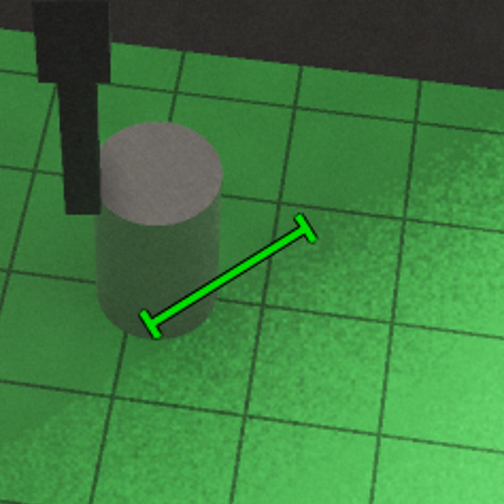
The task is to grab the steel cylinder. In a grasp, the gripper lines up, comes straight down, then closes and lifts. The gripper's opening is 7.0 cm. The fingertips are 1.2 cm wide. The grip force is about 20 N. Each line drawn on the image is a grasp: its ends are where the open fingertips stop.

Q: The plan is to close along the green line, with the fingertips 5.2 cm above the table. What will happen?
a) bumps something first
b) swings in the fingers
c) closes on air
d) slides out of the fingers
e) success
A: c
